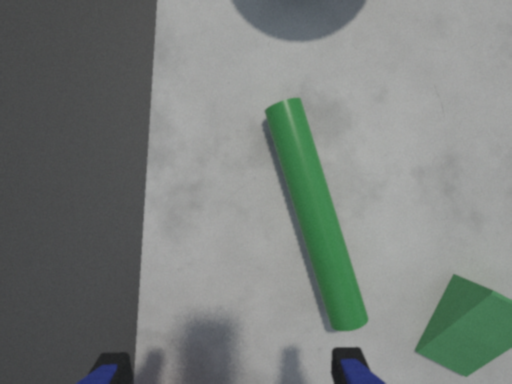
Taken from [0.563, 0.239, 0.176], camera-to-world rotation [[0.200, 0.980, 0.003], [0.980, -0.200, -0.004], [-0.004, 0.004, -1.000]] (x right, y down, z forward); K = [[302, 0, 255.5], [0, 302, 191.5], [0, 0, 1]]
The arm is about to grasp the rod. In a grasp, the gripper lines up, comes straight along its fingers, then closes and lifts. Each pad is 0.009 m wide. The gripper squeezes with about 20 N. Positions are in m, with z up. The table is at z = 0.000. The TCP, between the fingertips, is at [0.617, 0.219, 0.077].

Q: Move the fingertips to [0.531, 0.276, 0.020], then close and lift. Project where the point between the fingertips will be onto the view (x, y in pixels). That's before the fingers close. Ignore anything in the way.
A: [315, 115]

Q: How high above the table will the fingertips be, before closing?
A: 0.020 m

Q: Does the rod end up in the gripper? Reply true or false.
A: false

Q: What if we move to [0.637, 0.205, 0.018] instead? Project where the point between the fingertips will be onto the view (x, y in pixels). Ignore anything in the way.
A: [222, 341]

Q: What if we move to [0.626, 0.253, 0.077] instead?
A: [338, 368]

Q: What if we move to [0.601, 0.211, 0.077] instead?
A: [199, 320]

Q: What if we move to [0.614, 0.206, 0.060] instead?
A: [201, 335]
